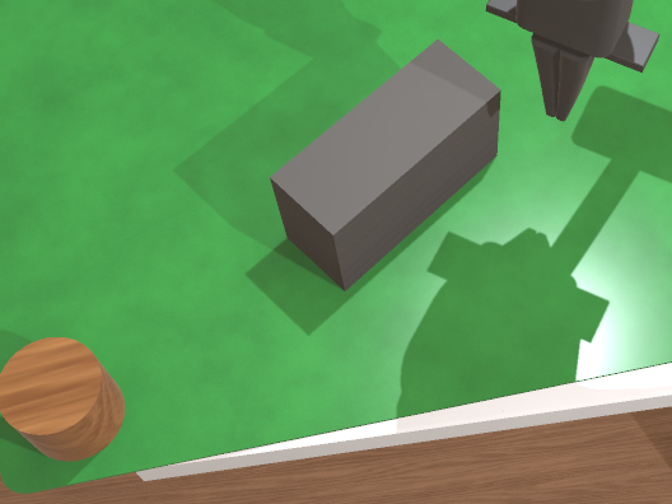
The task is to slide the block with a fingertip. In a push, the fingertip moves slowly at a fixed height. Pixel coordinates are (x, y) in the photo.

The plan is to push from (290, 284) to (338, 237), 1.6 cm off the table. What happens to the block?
It slides along with almost no turn.
